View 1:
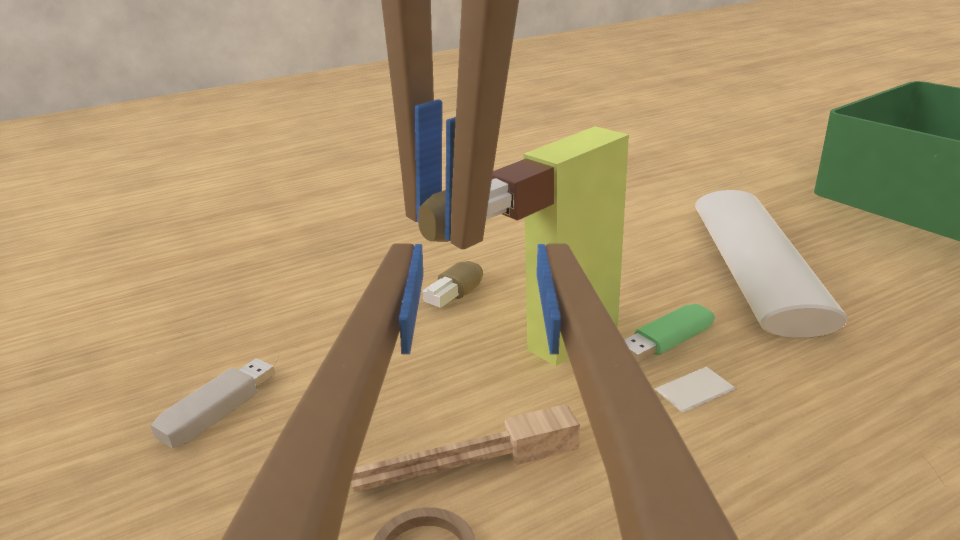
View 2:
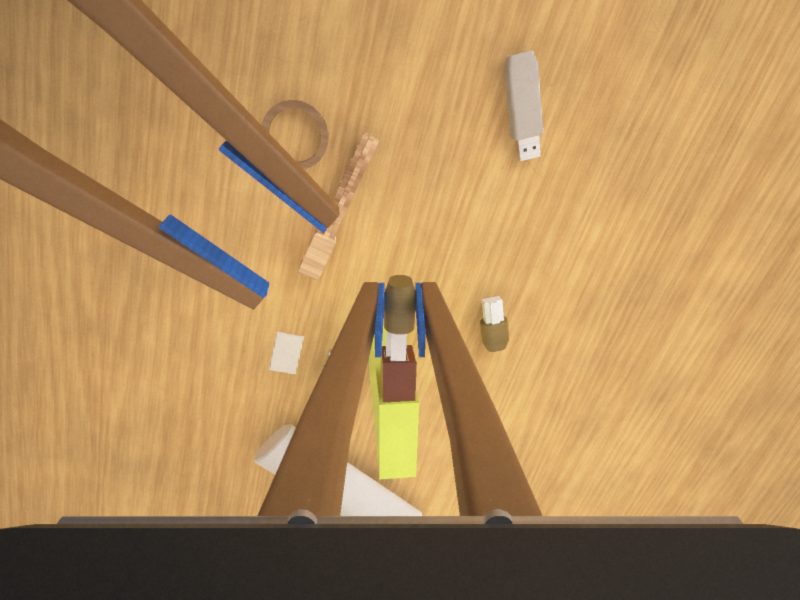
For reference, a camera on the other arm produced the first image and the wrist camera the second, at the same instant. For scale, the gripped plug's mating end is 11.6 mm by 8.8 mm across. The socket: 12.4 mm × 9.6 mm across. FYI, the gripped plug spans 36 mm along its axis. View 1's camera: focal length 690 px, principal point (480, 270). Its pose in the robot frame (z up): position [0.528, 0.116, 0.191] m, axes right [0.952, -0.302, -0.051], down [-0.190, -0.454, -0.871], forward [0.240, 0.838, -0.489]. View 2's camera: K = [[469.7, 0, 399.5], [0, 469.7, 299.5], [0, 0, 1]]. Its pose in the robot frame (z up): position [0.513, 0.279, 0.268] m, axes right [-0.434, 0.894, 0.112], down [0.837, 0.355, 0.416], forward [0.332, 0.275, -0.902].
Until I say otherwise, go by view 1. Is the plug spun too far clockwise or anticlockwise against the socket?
clockwise

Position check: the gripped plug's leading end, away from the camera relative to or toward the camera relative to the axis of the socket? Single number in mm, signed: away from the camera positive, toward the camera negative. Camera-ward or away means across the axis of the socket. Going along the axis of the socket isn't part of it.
-0.5
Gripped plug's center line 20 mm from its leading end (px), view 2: (399, 314)
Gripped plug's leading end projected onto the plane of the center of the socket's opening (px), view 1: (502, 194)
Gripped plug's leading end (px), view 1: (501, 194)
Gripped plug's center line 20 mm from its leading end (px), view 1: (461, 210)
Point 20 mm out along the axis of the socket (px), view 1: (462, 213)

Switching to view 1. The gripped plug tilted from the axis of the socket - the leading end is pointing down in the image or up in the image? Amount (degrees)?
1 degree down
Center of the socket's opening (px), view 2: (398, 353)
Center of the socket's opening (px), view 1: (502, 197)
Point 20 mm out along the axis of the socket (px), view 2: (398, 313)
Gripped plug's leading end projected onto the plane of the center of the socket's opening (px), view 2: (398, 354)
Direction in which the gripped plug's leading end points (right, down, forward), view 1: [0.74, -0.34, 0.58]
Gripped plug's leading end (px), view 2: (398, 354)
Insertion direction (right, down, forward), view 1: [0.74, -0.36, 0.57]

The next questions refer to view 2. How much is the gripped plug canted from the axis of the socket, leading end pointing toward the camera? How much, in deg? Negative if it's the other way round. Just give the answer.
-1

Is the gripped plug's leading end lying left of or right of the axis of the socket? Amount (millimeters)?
0.1 mm right
